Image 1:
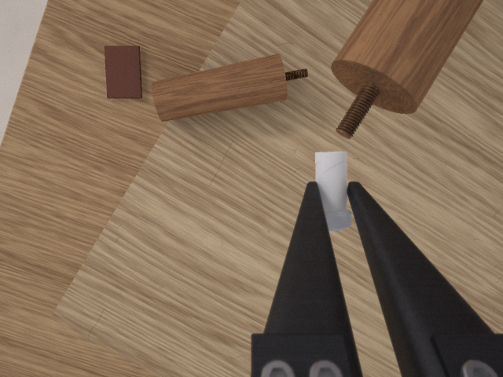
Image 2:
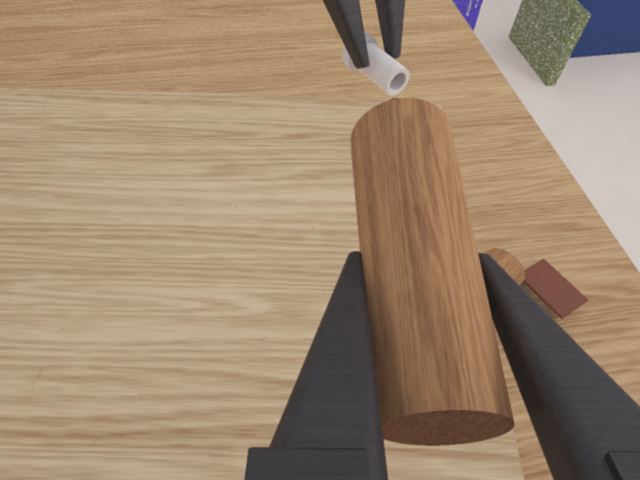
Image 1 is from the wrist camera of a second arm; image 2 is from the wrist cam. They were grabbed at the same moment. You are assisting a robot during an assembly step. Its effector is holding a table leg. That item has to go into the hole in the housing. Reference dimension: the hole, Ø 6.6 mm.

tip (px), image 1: [343, 134]
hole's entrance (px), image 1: [330, 152]
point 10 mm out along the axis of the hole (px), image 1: [330, 119]
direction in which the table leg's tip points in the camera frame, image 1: [-0.52, 0.85, 0.08]
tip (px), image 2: [394, 104]
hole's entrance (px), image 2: [397, 82]
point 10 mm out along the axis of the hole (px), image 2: [417, 98]
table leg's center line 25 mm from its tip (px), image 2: [402, 157]
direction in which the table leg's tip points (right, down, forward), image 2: [0.01, -0.80, 0.60]
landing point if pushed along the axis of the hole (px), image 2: [384, 96]
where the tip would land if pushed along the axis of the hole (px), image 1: [343, 151]
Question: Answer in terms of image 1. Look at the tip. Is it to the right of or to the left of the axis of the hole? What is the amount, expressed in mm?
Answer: right, 3.7 mm
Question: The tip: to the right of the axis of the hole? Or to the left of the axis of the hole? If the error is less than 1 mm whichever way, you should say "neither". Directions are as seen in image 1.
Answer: right
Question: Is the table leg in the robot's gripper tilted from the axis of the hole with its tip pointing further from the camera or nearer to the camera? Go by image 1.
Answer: nearer
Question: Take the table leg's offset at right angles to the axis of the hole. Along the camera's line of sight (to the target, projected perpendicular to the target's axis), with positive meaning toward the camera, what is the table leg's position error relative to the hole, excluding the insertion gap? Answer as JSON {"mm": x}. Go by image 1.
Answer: {"mm": -4.8}
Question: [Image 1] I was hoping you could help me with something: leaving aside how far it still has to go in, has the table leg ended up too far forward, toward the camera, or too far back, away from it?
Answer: back
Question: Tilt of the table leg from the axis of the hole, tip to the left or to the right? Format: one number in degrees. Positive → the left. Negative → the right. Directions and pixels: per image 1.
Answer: 32
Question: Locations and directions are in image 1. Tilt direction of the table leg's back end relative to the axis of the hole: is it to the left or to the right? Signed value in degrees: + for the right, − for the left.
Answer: 32
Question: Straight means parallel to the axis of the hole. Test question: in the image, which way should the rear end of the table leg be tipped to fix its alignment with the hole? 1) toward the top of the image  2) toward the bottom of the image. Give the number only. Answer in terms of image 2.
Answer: 1
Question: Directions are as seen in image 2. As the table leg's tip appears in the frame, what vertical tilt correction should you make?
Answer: Tip tilted down
